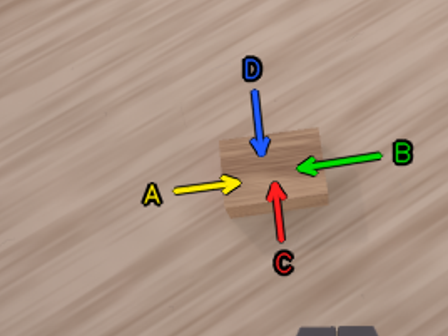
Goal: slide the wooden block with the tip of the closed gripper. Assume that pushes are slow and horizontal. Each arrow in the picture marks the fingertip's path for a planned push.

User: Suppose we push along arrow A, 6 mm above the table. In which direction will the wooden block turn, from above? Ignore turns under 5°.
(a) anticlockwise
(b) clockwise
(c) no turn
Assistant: c
